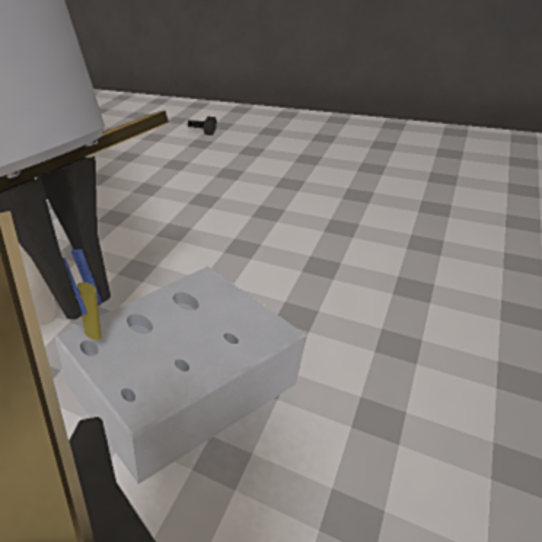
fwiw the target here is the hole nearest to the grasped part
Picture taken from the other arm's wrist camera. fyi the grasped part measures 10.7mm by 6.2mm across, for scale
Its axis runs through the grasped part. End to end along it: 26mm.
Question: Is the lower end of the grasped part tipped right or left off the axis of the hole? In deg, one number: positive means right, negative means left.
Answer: -2.1

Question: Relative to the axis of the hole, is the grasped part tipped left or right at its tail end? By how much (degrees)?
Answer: Right, 2.1°

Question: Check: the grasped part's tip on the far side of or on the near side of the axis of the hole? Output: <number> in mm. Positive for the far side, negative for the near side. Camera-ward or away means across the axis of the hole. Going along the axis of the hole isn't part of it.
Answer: 0

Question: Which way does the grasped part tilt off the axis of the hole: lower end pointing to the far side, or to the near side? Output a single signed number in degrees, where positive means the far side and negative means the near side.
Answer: -0.9

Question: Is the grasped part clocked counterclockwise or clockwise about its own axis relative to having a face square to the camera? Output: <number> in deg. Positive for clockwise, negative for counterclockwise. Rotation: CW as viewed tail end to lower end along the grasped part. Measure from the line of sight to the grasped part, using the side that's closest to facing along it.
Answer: -33.3

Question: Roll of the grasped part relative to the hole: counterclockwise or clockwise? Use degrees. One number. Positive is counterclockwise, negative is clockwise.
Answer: 9.7

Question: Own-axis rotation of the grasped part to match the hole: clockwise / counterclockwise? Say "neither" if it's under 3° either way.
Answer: Clockwise

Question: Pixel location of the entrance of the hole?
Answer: x=89, y=348

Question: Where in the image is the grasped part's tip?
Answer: x=92, y=333

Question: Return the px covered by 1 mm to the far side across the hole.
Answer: 1.5

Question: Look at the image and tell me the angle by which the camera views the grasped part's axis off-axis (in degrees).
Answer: 48.7°

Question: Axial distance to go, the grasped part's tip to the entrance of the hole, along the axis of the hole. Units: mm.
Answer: 9 mm

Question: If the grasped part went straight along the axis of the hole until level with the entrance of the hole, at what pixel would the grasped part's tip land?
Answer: x=95, y=346
